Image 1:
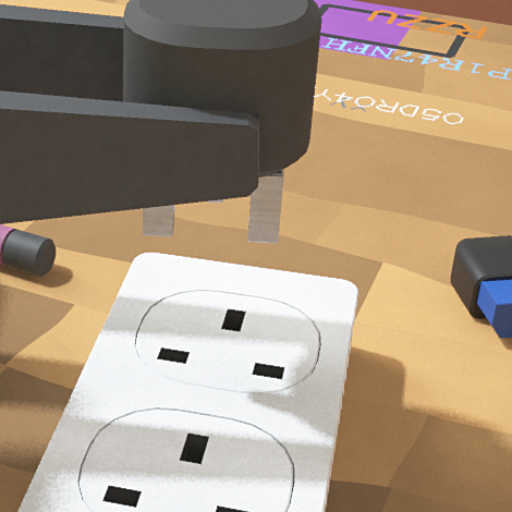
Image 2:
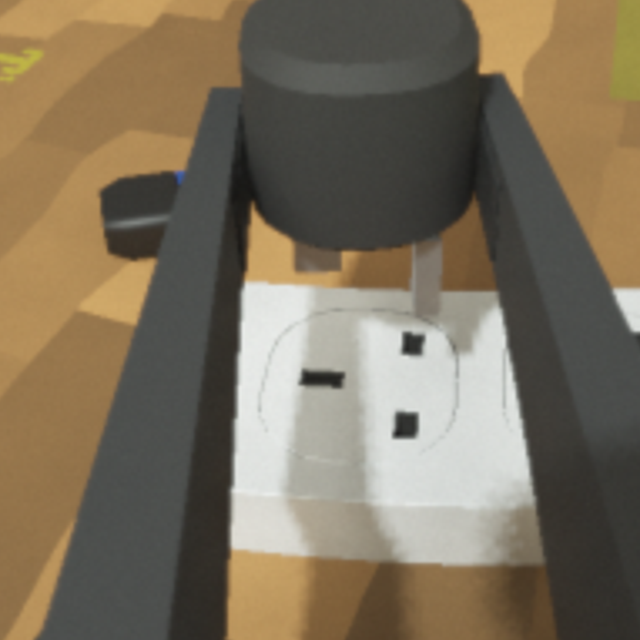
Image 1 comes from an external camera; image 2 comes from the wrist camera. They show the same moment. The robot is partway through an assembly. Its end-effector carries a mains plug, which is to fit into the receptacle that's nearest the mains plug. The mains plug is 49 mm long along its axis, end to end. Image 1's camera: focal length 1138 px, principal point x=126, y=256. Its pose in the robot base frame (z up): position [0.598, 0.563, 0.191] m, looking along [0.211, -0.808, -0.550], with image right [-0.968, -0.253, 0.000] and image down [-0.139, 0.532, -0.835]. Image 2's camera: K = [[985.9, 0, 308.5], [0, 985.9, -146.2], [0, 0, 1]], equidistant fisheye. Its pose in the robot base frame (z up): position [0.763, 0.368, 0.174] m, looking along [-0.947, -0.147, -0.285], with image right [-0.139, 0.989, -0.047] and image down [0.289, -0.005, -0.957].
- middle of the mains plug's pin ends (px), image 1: x=213, y=211
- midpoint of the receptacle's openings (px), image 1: x=228, y=338
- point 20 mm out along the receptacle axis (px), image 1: x=232, y=267
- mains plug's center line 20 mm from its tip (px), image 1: x=216, y=129
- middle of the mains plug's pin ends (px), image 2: x=362, y=265
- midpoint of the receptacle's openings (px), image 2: x=360, y=380
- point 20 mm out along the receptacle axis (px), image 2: x=358, y=308
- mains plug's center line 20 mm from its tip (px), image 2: x=361, y=170
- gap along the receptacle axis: 34.8 mm
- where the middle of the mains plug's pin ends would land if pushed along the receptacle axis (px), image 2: x=365, y=399
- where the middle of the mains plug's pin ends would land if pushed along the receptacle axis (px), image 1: x=206, y=339
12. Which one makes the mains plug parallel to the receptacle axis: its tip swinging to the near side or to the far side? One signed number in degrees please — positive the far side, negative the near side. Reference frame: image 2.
0
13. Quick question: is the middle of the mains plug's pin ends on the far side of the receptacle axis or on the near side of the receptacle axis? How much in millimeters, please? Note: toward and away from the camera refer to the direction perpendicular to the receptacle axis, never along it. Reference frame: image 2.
near side, 4.9 mm
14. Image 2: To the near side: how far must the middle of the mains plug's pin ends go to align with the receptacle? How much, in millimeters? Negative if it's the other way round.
-4.9
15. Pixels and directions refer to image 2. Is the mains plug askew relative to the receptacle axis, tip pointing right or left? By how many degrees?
0°
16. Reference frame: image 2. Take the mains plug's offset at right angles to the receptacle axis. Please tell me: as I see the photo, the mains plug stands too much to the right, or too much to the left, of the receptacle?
Too much to the right
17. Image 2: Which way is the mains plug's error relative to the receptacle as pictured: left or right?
Right
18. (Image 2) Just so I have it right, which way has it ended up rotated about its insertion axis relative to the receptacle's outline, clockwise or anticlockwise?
Anticlockwise
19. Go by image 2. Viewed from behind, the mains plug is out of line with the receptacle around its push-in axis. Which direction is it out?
Counterclockwise
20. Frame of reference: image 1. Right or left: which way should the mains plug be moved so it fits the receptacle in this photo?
right
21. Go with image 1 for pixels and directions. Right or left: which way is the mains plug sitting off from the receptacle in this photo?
left
